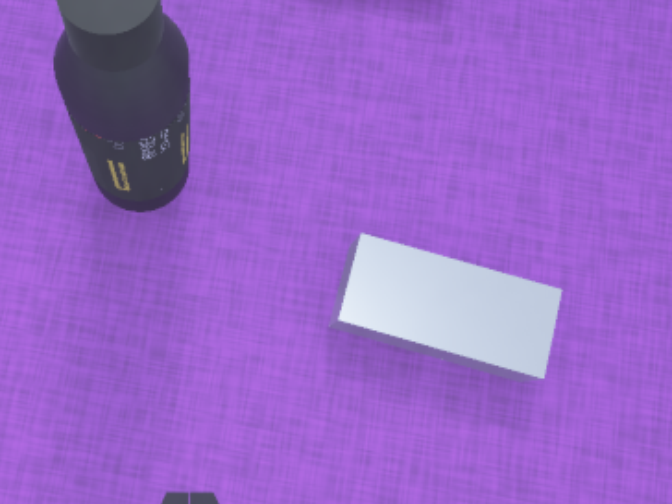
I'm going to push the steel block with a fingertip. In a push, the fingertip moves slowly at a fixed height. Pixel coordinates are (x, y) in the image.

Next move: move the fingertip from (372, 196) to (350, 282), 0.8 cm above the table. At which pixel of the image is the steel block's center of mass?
(441, 308)

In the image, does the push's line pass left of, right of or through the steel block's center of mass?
Left of it

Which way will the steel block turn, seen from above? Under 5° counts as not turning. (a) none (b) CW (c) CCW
c
